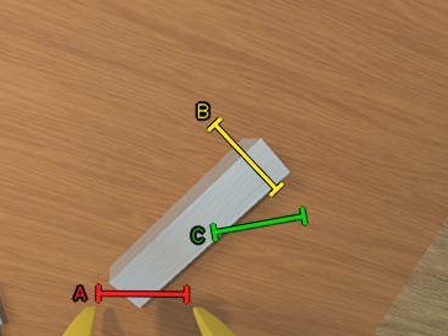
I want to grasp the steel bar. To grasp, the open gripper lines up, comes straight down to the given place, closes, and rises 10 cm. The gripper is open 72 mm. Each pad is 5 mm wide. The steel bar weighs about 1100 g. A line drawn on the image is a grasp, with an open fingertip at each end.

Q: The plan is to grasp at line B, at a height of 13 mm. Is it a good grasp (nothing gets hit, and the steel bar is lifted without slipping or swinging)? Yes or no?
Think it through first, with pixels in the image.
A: Open fingertips: (214, 124) and (276, 189)
Way in: clear.
The fingers overlap it by 14 mm from their tips.
Width at the pads: 33 mm
Once gripped, the pads press on it head-on.
Weight: about 1100 g
Center of mass: (190, 224), 66 mm horizontally from the middle of where it's gripped
That's more twist than the pads can resist.
Answer: No
